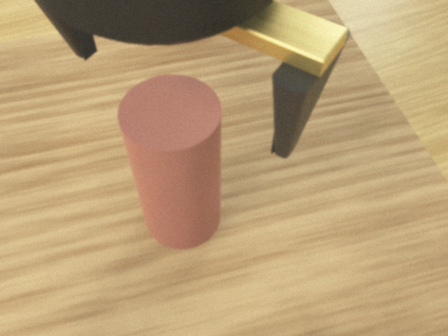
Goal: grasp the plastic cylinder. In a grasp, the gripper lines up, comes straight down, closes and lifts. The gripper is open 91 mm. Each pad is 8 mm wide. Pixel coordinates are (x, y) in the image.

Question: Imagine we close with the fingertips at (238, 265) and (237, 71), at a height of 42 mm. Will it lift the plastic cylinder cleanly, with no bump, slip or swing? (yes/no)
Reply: no
